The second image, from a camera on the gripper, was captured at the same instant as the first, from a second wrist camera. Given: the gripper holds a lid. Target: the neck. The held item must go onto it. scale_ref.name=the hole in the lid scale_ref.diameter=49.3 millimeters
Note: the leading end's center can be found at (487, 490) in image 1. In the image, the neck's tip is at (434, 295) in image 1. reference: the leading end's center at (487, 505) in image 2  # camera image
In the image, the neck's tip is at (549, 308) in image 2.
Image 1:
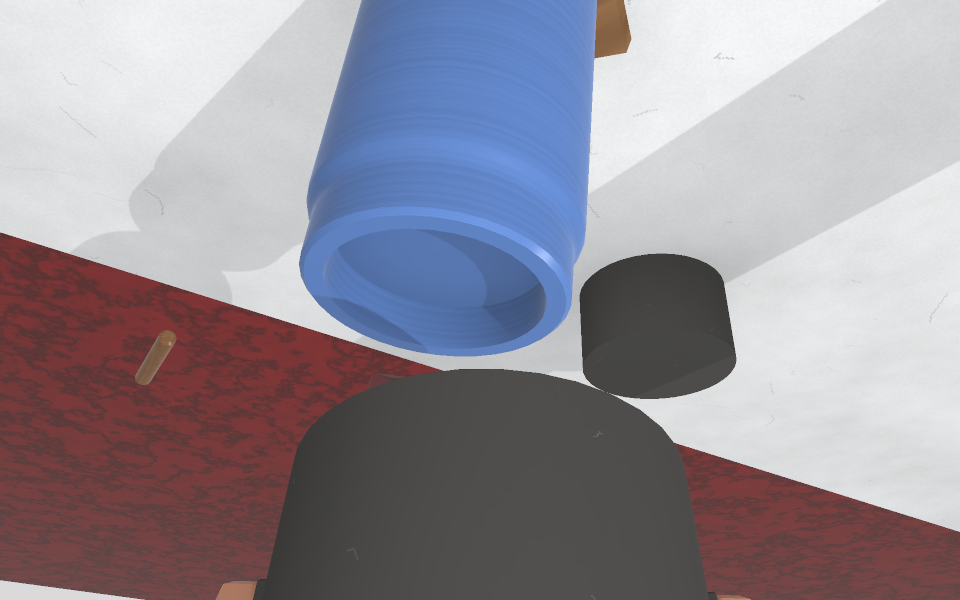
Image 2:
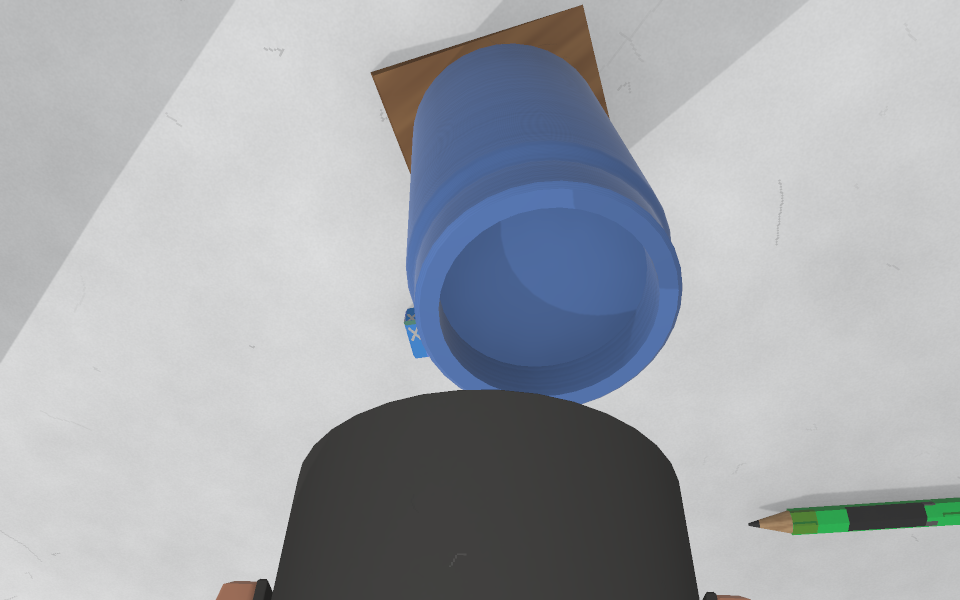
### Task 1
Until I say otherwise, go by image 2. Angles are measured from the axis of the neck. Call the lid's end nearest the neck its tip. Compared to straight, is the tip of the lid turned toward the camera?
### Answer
Yes
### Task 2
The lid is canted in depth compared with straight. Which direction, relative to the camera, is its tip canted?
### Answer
Toward the camera
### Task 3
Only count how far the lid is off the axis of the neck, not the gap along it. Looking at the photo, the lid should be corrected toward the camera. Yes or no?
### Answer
Yes
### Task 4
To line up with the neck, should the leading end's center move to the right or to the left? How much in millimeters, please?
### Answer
Right, 14.4 mm
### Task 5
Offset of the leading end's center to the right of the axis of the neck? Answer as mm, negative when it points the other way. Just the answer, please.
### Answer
-14.4
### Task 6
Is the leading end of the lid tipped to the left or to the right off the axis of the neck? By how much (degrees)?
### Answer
Right, 7°
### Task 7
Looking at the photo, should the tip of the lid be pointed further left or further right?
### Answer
It should be pointed further left.
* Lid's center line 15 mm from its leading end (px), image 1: (485, 597)
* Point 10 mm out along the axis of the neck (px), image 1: (426, 346)
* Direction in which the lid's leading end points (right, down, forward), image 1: [0.03, -0.71, 0.70]
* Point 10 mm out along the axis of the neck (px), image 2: (557, 341)
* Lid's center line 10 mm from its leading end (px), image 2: (486, 573)
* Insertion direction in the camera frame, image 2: [-0.06, -0.52, 0.85]
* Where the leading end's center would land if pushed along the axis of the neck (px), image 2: (474, 355)
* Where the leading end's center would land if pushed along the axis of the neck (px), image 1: (511, 272)
